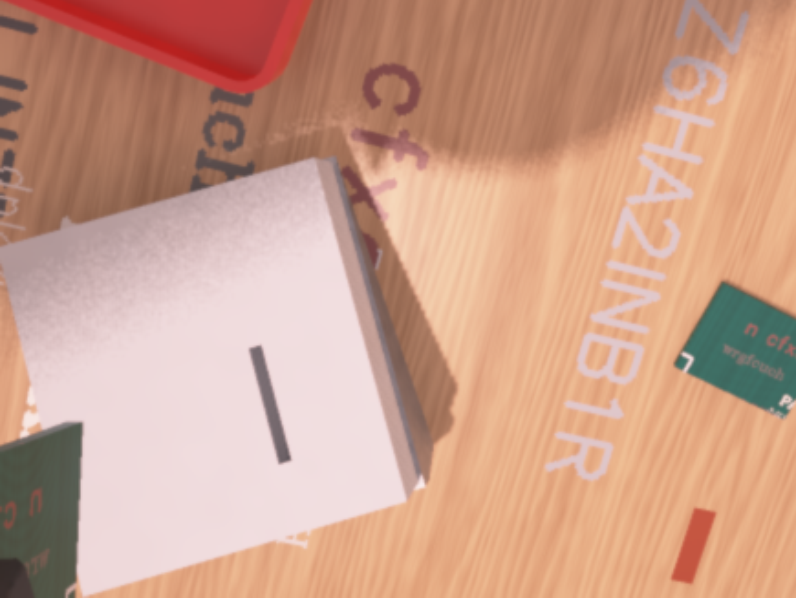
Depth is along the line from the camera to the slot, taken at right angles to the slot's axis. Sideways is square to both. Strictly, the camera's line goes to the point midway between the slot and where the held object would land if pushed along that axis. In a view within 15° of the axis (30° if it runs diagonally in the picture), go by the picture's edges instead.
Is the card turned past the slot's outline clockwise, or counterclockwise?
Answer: clockwise
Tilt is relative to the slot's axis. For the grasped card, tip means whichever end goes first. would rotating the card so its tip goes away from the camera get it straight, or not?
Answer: no
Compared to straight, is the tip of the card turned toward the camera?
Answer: No
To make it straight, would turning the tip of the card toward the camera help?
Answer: Yes
